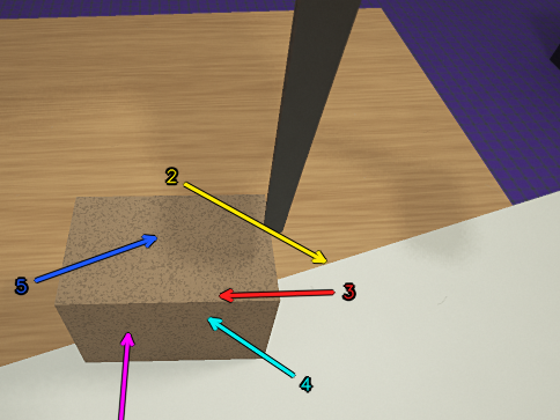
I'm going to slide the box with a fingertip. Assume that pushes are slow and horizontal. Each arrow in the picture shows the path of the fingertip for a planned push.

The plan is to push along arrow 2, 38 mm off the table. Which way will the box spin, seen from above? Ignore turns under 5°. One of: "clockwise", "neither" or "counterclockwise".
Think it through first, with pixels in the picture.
The push goes from (185, 184) to (324, 261).
In the picture, it goes mostly right.
The center of mass is at (172, 280). Projected to the push's height, it's at (171, 269).
The push's line passes above the center of mass.
Pushing right, above the center of mass, turns it clockwise.
Answer: clockwise
